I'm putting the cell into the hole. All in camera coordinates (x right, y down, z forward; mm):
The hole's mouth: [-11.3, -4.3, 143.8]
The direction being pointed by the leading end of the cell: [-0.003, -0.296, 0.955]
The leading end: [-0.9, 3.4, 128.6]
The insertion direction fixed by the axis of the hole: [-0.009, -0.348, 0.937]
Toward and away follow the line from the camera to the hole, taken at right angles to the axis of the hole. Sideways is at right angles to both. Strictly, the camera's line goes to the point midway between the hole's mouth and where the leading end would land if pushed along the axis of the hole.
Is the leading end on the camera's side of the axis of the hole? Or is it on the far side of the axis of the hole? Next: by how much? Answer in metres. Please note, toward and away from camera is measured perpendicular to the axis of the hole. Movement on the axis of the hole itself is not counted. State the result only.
0.001 m to the far side

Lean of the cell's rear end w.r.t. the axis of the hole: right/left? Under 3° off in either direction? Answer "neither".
neither

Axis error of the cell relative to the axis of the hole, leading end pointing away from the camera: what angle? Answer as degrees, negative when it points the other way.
3

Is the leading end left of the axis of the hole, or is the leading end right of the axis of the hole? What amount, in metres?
0.010 m right
